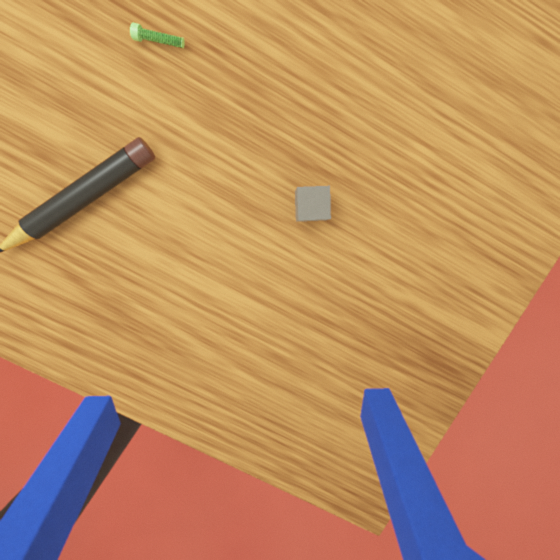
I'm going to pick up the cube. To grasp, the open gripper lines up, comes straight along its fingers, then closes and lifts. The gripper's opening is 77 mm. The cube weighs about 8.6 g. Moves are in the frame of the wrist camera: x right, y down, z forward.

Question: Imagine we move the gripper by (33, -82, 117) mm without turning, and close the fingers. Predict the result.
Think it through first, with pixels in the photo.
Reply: Open fingertips: (253, 217) and (368, 215)
Their height above the table: 17 mm
Way in: clear.
The fingers overlap it by 5 mm from their tips.
Width at the pads: 20 mm
Once gripped, the pads press on it head-on.
Weight: about 8.6 g
Center of mass: (312, 204)
The pads can hold that.
Answer: It's held firmly, and lifts cleanly.
